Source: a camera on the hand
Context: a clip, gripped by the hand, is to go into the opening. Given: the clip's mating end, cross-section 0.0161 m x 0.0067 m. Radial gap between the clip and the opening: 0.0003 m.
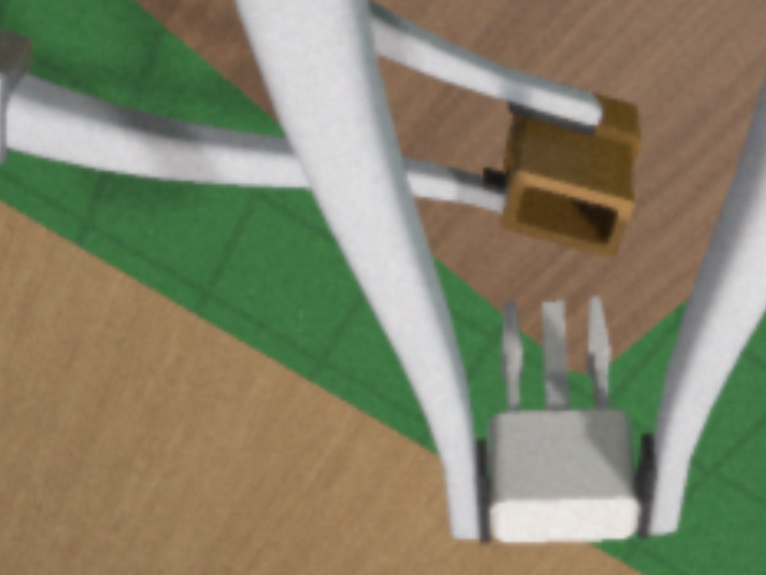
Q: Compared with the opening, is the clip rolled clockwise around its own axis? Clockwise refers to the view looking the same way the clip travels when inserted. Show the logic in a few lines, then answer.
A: Across its leading end, its midline runs from (505,315) to (599,312)
Matched to the opening, that would run from (506,307) to (597,321)
So it's rolled about 15° counterclockwise
=> No
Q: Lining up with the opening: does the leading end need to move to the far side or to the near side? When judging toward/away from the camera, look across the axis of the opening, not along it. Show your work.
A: Leading end at (552,314), opening at (566,215)
Gap along the axis ≈ 25.7 mm
Pushed straight in, it lands at (558,234)
Its miss has a component of 19.3 px to the far side
Scale that way ≈ 5.3 px/mm
Offset = 19.3 / 5.3 = 3.6 mm
=> Near side
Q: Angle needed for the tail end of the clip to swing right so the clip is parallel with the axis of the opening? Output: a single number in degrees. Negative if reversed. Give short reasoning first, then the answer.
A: Leading end at (552,314)
30 mm back along its center line: (561,473)
If it were straight, that would be at (542,433)
The difference has a component of 22.2 px right
At about 7.3 px/mm, that's 22.2 / 7.3 = 3.0 mm
Its tail end leans asin(3.0 / 30) = 6° that way, so its leading end points left
=> -6
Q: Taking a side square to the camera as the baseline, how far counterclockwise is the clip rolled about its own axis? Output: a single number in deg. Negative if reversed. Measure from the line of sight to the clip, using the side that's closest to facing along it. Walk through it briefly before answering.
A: Across its leading end, its midline runs from (505,315) to (599,312)
Square to the camera, that would run from (505,317) to (599,311)
So it's rolled about 3° clockwise
=> -3
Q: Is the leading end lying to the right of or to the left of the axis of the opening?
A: Left
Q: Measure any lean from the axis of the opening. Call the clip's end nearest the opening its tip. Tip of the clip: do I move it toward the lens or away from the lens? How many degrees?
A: Away from the lens, 15°
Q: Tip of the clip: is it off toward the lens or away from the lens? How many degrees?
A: Toward the lens, 15°
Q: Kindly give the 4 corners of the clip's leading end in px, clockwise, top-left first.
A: (505,300), (600,297), (598,327), (506,330)
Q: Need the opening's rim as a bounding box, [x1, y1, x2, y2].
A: [513, 183, 620, 246]
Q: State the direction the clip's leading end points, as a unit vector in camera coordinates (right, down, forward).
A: [-0.02, -0.82, 0.57]
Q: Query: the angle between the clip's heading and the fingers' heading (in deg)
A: 90°
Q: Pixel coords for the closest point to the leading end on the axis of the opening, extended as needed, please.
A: (560,294)
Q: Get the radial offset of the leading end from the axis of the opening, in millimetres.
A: 3.8 mm
